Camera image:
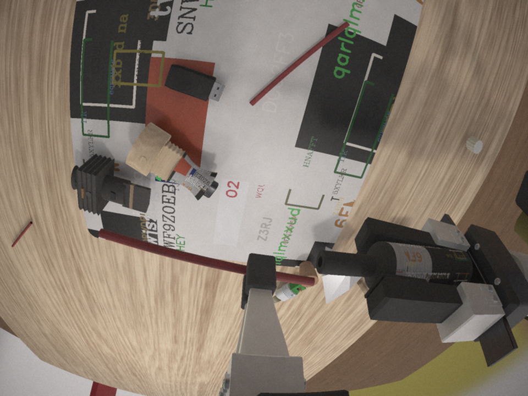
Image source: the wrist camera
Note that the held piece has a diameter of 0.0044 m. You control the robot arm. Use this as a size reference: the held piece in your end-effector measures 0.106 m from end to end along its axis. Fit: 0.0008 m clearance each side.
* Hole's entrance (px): (320, 261)
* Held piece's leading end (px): (312, 281)
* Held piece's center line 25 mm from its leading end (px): (265, 273)
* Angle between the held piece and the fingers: 90°
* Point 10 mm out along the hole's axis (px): (301, 259)
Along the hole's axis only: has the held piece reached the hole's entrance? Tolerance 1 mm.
No
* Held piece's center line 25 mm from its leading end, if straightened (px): (263, 276)
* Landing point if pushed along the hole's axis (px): (319, 282)
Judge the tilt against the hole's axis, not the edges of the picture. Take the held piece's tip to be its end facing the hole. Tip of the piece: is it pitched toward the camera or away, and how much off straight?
Away, 5°
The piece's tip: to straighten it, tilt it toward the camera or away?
Toward, by 5°.
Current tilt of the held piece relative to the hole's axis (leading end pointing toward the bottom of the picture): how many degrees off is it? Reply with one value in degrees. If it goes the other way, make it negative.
4
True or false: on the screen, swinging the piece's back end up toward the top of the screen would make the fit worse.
True
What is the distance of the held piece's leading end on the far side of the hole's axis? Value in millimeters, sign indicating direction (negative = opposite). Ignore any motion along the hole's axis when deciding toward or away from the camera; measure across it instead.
-2.3
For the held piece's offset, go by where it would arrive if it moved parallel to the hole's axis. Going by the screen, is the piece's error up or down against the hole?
The error is down on the screen.
